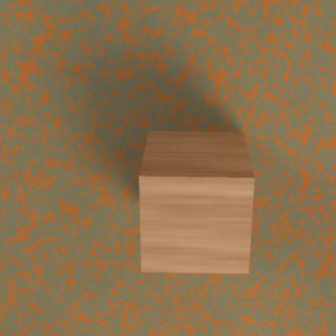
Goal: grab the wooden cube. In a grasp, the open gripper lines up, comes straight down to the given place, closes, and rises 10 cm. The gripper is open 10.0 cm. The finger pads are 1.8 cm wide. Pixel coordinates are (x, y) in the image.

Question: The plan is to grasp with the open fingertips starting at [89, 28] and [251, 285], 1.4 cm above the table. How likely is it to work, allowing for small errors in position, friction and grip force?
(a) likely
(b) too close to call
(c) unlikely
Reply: a
